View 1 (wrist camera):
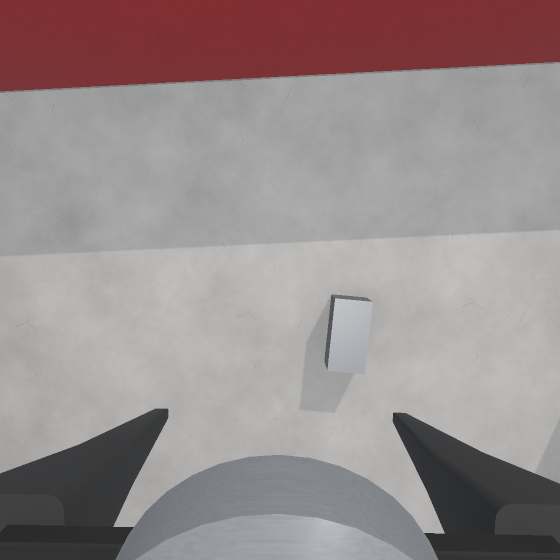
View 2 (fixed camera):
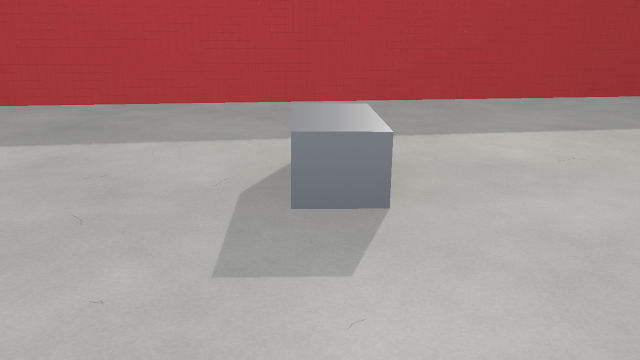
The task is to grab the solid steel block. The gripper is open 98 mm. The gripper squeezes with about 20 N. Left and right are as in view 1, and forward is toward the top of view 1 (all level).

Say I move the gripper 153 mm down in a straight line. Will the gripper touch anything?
Yes
